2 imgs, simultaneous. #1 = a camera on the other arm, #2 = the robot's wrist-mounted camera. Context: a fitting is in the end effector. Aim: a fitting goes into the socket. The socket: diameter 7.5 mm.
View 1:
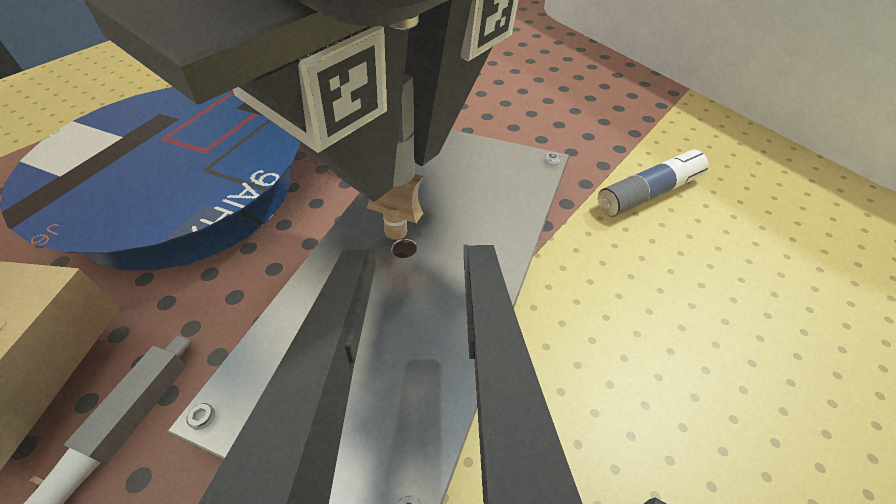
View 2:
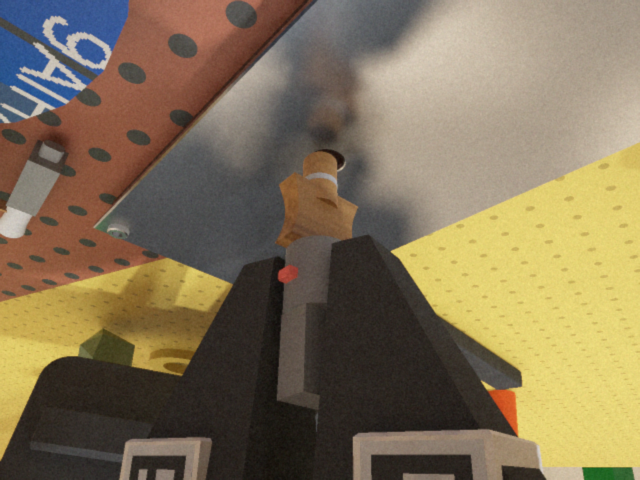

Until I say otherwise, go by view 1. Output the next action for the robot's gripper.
Tilt the fitting's back end 4° left and 3° closer to the camera, pivoting on its tip. Shift the fitting 2 mm right and 4 mm closer to the camera. Then guide it straight in.
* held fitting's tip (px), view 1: [396, 232]
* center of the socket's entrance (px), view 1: [404, 248]
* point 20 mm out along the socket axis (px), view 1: [397, 199]
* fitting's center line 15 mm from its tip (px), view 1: [393, 193]
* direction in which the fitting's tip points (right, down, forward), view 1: [-0.04, 0.71, 0.71]
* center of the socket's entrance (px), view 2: [327, 161]
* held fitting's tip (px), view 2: [320, 162]
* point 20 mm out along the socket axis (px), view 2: [319, 242]
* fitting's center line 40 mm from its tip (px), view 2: [317, 351]
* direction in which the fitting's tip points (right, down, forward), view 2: [0.01, -0.84, 0.54]
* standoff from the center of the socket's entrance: 4 mm
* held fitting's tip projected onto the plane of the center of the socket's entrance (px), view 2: [321, 148]
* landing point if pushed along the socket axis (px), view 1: [397, 240]
